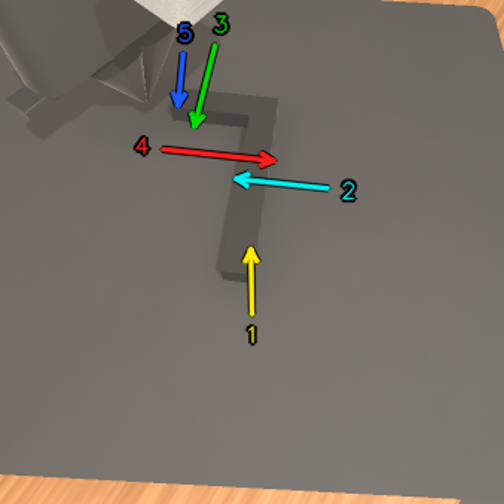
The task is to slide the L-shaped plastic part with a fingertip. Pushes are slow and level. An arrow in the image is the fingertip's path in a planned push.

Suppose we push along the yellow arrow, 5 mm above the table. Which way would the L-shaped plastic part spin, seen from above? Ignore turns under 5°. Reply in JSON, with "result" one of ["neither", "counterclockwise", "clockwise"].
{"result": "neither"}
